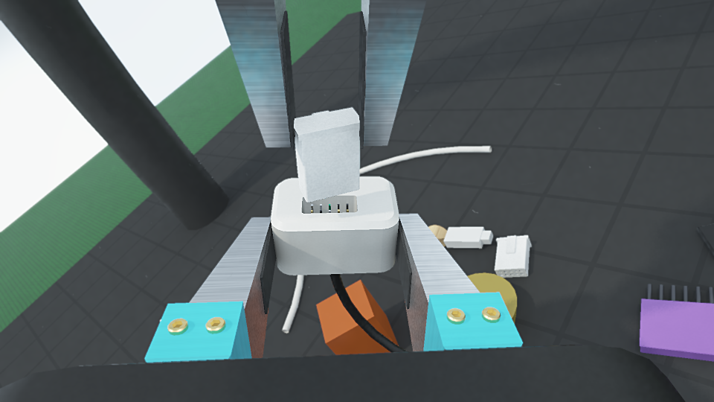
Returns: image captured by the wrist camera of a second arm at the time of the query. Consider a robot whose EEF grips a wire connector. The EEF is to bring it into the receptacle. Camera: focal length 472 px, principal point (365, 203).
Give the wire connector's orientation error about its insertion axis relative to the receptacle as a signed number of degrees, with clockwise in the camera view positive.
-19°
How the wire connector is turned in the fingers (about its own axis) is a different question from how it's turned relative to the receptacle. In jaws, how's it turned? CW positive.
-19°
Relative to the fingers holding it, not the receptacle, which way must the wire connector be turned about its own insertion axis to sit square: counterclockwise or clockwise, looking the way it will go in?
Clockwise
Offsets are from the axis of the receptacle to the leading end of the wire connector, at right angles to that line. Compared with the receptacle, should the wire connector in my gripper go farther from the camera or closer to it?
It should go farther from the camera.
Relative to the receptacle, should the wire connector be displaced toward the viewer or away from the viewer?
Away from the viewer
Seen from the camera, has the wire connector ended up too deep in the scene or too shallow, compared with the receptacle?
Too shallow
